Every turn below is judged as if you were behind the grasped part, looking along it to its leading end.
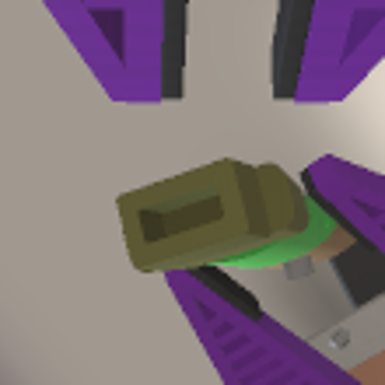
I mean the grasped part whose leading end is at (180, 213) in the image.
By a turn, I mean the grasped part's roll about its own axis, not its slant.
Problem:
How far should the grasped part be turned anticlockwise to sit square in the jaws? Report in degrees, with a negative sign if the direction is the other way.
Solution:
-14
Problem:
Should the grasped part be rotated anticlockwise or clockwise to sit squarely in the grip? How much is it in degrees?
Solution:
Clockwise, 14°
